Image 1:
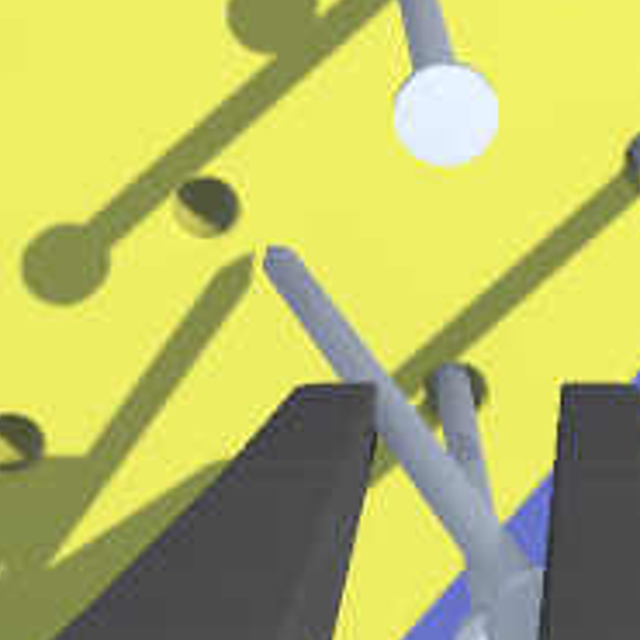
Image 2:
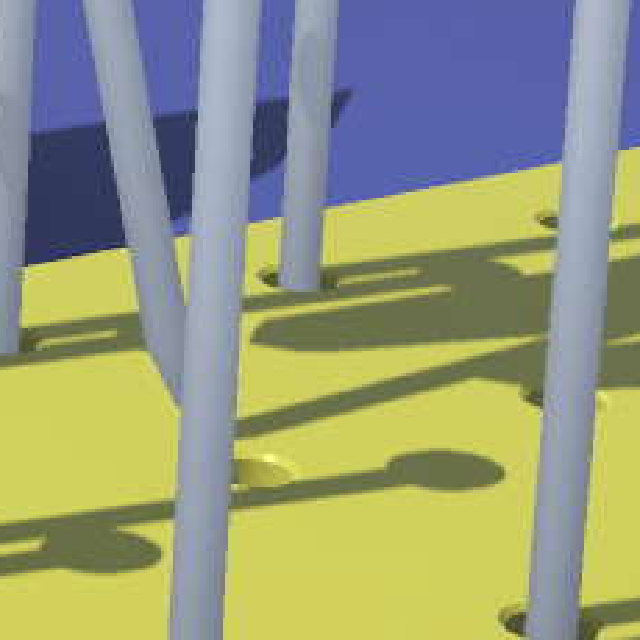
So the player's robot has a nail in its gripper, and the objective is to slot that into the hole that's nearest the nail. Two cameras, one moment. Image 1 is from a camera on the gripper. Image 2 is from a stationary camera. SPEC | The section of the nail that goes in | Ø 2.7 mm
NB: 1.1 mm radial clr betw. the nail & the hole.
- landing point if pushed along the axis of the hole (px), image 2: (178, 443)
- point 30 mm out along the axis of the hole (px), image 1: (189, 354)
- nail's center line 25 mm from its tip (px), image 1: (352, 361)
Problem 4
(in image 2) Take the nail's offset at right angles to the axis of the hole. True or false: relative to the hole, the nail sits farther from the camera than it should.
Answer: True
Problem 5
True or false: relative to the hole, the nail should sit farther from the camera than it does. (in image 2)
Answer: False
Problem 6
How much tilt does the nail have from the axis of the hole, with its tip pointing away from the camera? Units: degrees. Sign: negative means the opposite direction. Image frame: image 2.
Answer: -2
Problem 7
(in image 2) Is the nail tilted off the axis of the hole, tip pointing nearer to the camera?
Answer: yes
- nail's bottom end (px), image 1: (269, 247)
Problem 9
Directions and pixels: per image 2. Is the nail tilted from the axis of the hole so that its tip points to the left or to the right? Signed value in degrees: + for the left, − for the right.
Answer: -13
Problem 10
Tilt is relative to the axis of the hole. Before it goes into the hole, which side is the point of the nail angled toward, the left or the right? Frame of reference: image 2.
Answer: It's angled toward the right.
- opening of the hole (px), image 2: (251, 468)
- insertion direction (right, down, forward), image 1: [-0.14, -0.36, 0.92]
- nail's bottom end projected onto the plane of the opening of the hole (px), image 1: (269, 238)
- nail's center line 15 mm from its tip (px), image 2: (136, 161)
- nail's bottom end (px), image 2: (180, 406)
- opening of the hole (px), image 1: (204, 209)
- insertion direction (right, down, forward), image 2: [0.00, 0.97, 0.26]
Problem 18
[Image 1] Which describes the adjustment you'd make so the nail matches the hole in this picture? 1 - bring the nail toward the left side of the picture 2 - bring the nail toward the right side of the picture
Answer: 1
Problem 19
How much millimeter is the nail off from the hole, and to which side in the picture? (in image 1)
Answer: 4.9 mm to the right
